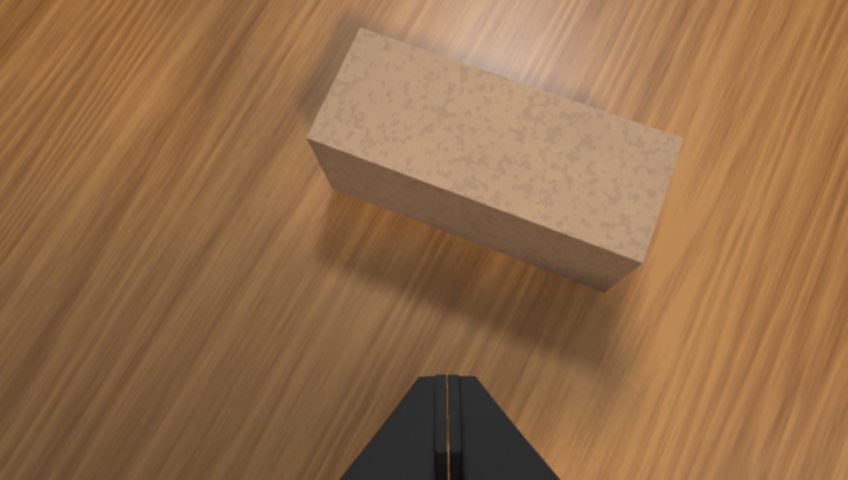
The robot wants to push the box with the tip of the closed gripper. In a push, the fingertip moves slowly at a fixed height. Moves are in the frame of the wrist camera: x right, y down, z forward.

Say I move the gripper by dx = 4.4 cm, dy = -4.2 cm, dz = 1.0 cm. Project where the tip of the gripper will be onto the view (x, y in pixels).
(661, 175)

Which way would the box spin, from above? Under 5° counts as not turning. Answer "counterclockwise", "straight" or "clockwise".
counterclockwise
